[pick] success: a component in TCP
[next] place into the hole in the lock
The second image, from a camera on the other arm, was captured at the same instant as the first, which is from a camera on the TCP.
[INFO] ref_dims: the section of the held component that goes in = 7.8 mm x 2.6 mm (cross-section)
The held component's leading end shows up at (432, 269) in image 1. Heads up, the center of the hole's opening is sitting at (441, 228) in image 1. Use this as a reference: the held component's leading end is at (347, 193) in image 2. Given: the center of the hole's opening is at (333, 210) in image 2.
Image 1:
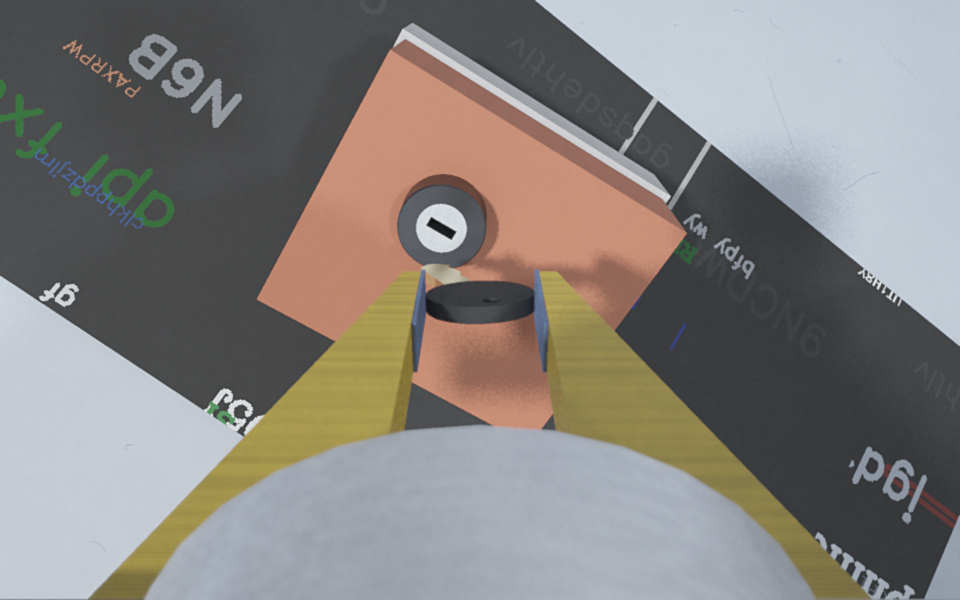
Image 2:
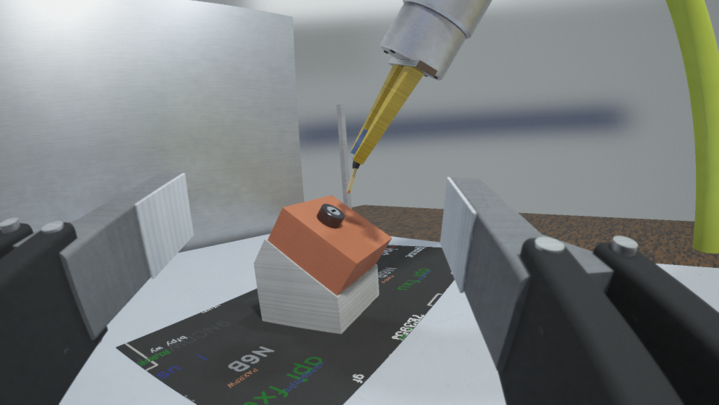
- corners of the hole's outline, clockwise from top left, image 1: (431, 216), (457, 231), (451, 240), (425, 225)
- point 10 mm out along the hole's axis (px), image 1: (438, 240)
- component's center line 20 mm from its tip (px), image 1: (457, 286)
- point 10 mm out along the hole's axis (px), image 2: (338, 202)
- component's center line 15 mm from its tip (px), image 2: (352, 177)
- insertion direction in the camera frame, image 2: [-0.47, 0.82, 0.32]
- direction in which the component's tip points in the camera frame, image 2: [-0.28, 0.96, -0.01]
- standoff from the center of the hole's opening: 22.1 mm
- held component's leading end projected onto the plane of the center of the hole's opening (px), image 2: (337, 212)
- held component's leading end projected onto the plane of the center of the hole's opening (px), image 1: (438, 241)

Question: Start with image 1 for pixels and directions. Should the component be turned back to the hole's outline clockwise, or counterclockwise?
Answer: clockwise

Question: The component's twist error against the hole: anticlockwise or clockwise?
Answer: The twist error is anticlockwise.

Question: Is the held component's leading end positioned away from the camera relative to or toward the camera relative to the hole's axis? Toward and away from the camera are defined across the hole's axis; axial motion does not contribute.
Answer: away

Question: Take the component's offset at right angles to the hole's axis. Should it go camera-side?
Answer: Yes.

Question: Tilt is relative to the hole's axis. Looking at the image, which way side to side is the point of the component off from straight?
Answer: Left

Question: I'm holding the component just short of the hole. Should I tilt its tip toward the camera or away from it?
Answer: Toward the camera.

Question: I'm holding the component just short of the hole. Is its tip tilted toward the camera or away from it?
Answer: Away from the camera.

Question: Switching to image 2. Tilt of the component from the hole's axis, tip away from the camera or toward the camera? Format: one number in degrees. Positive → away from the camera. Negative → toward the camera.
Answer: -19.5
